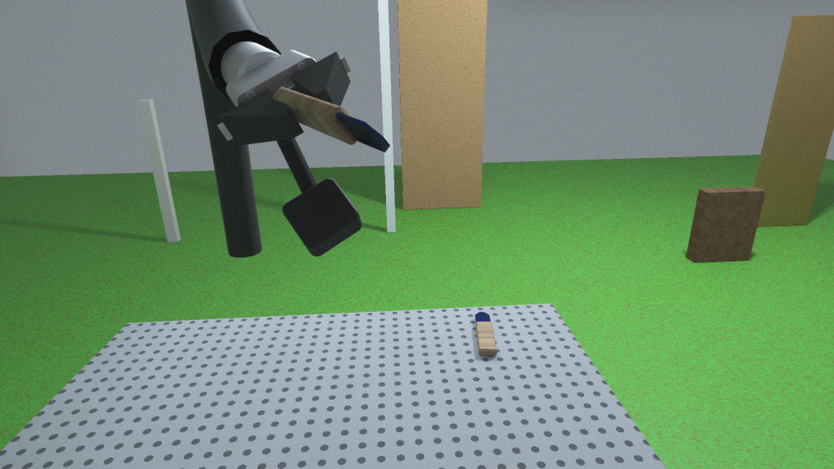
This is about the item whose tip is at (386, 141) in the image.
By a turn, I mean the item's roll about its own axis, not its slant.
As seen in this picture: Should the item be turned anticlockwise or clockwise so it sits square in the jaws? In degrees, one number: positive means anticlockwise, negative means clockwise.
-15
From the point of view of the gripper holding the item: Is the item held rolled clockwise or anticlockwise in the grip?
clockwise
